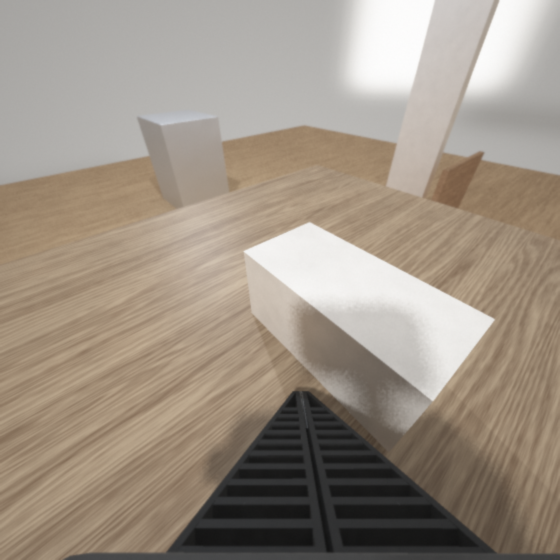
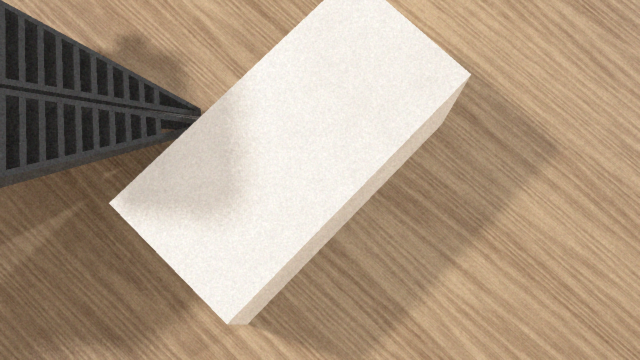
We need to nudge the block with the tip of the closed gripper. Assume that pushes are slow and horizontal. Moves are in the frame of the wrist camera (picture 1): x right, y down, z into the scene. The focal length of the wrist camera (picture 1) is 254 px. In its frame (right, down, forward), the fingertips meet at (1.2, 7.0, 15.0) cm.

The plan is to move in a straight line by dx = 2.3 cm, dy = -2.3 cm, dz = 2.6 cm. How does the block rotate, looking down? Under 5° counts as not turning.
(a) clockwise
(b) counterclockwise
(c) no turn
c

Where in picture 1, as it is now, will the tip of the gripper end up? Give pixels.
(330, 347)

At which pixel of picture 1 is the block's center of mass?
(341, 315)
